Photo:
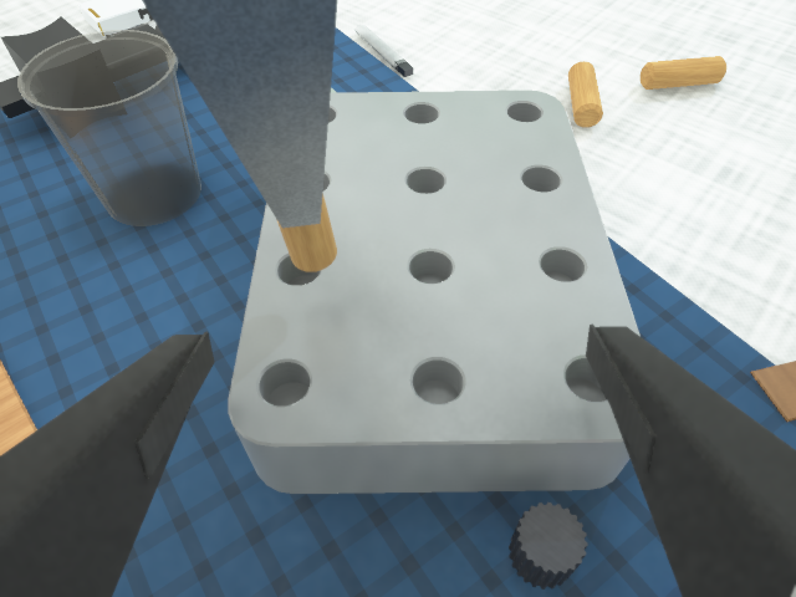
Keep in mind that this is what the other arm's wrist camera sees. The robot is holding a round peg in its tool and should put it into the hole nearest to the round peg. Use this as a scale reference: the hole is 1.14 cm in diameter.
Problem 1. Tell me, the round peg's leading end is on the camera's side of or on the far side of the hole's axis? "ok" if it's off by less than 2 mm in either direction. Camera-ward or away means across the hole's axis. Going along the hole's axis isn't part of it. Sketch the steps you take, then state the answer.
Leading end at (315,256), hole at (299,267)
Gap along the axis ≈ 11.1 mm
Pushed straight in, it lands at (320,286)
Its miss has a component of 22.5 px towards the camera
Scale that way ≈ 2.9 px/mm
Offset = 22.5 / 2.9 = 7.8 mm
=> Camera's side

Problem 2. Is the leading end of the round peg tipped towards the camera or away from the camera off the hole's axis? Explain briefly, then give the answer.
If it were straight, the round peg would be seen about 44° from end-on
It's seen about 38° from end-on
Its rear end leans 44 - 38 = 6° towards the camera, so its leading end points away from the camera
=> Away

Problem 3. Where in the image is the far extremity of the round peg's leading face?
(312,244)

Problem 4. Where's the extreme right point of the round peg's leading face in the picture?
(331,253)

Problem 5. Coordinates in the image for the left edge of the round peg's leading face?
(299,260)

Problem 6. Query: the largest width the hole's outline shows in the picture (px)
44

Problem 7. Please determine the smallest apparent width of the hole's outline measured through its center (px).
32

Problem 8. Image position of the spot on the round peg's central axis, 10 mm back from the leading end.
(307,230)

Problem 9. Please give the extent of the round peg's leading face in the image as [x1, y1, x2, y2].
[298, 243, 331, 270]

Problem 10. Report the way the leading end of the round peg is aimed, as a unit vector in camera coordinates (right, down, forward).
[0.06, 0.54, 0.84]

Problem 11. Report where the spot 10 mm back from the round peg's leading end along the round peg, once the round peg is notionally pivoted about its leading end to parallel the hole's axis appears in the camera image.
(309,226)
